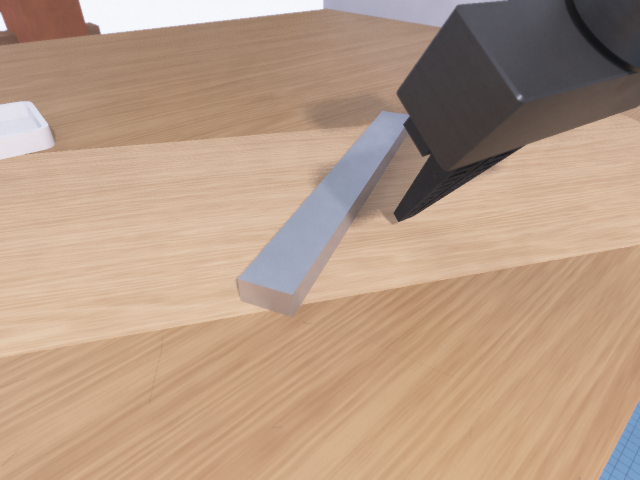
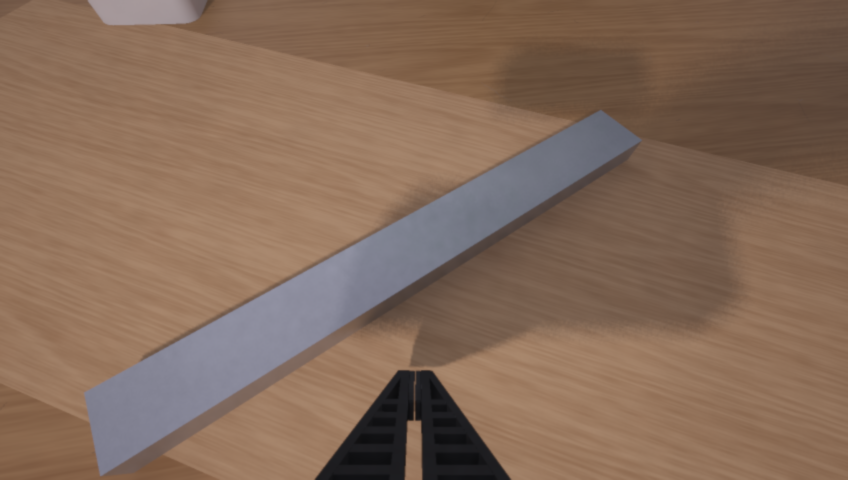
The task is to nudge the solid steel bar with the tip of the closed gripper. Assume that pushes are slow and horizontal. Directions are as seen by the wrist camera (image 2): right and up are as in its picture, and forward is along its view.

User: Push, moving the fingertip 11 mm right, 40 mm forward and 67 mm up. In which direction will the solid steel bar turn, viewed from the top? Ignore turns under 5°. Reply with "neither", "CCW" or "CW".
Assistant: neither

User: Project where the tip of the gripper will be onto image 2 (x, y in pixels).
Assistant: (440, 206)
